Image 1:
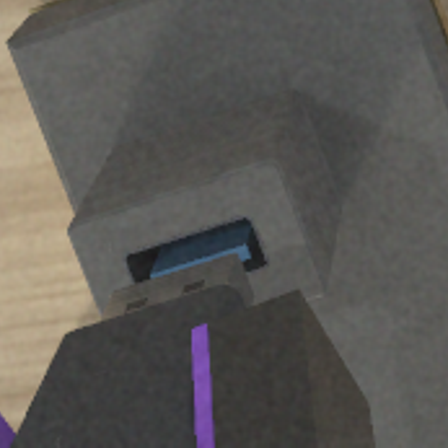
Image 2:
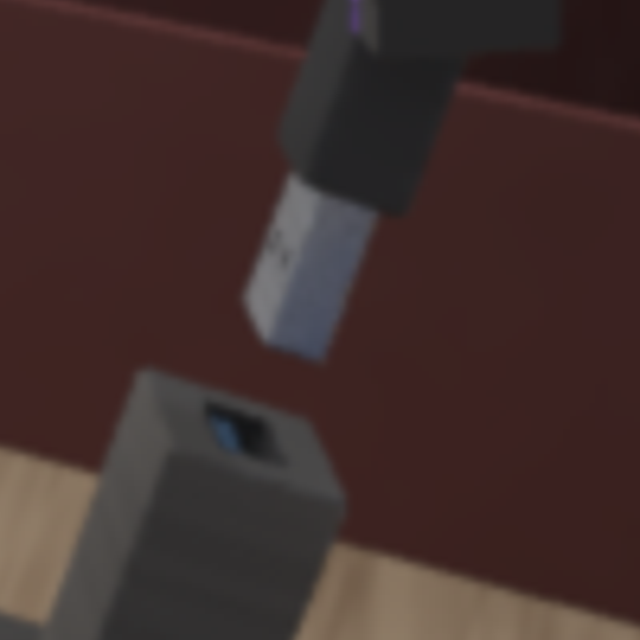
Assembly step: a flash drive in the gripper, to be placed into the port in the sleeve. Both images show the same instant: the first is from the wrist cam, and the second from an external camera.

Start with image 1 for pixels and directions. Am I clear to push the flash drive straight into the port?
Yes. It's lined up and straight, so push it straight in.
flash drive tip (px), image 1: (183, 293)
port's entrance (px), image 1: (195, 260)
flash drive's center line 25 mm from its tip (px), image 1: (137, 422)
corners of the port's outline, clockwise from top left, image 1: (123, 256), (248, 216), (268, 265), (143, 304)
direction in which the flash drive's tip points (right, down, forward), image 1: [0.17, -0.15, 0.98]
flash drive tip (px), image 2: (282, 332)
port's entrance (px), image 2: (243, 433)
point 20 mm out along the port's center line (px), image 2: (339, 179)
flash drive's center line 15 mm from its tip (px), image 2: (354, 140)
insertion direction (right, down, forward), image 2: [-0.36, 0.91, 0.20]
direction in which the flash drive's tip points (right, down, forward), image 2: [-0.36, 0.91, 0.20]
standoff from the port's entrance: 8.0 mm
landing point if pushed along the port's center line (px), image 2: (244, 434)
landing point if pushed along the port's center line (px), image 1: (195, 259)
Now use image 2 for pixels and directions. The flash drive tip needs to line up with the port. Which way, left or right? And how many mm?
left, 0.1 mm
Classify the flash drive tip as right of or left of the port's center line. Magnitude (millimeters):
right, 0.1 mm
